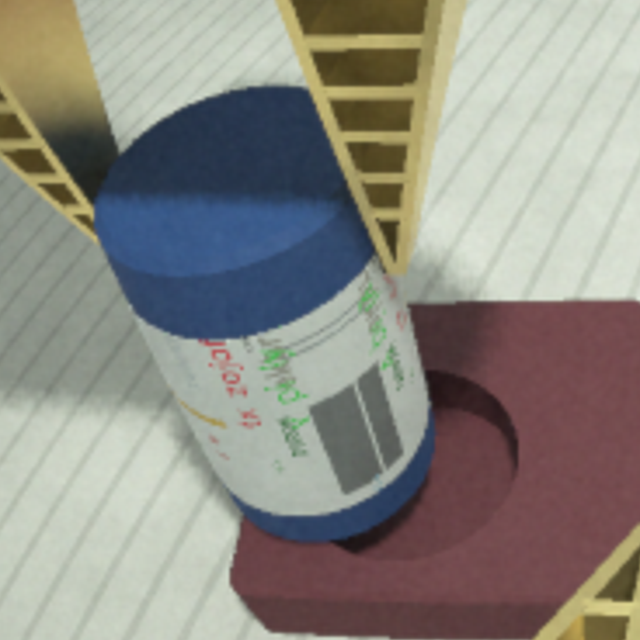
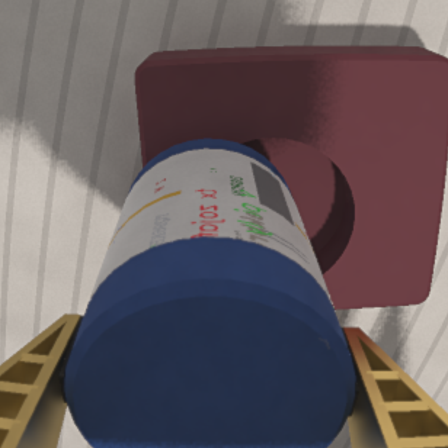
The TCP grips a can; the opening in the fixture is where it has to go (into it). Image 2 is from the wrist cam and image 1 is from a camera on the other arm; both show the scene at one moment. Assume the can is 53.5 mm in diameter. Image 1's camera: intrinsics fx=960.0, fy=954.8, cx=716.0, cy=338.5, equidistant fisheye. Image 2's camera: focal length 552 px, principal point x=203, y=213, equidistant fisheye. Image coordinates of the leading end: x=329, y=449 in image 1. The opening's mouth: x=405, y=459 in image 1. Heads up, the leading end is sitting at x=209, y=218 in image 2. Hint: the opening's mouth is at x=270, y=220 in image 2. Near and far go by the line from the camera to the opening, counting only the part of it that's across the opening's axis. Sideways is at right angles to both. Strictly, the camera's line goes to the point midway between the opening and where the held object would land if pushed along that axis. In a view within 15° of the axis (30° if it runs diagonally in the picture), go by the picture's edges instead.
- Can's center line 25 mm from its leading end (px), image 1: x=303, y=383
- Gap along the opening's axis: 1.1 mm
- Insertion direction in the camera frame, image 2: [0.04, -0.41, 0.91]
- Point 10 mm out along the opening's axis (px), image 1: x=396, y=434
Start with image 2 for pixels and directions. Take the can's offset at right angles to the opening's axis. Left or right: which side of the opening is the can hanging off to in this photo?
left
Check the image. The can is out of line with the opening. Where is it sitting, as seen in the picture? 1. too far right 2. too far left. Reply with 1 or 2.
2
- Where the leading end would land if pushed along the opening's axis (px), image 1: x=330, y=452
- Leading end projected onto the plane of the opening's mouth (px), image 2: x=209, y=217
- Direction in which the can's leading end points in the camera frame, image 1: [-0.08, 0.67, 0.74]
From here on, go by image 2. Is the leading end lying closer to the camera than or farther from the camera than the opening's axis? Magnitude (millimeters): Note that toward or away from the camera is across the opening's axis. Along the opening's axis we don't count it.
2.1 mm closer
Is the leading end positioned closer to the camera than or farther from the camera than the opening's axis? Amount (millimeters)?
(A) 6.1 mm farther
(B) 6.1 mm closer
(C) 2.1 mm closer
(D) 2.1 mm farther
C
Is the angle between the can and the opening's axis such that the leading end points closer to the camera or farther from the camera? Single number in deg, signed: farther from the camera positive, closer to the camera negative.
1
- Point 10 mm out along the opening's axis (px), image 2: x=273, y=234
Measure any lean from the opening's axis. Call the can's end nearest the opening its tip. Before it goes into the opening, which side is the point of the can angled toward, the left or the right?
It's angled toward the left.
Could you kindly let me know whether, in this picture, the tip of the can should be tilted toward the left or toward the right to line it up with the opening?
The tip should be tilted toward the right.
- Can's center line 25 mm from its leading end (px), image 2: x=209, y=255
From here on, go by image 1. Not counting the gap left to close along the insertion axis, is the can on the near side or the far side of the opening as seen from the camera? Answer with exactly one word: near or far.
far
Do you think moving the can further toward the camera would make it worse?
No
